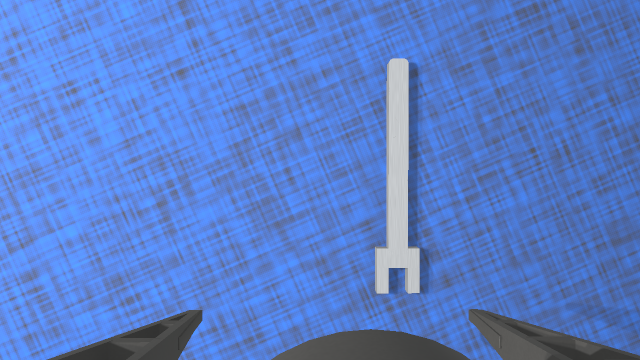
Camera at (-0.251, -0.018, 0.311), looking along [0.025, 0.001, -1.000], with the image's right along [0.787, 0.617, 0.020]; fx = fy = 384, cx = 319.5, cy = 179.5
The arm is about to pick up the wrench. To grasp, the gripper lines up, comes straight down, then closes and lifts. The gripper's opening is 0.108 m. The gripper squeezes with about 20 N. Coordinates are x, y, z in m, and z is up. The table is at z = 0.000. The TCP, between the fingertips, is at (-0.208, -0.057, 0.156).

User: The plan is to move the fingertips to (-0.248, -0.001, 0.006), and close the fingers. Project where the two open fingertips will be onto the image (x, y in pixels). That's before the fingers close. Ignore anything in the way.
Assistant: (260, 159) and (396, 160)

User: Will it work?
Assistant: No

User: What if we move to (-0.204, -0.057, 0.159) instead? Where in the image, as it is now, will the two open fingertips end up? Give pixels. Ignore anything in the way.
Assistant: (208, 325) and (480, 324)

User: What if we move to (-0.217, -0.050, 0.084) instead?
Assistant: (231, 251) and (414, 251)

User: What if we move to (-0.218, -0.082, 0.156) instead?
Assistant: (142, 348) and (409, 347)

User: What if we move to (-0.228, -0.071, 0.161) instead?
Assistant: (133, 317) and (410, 316)
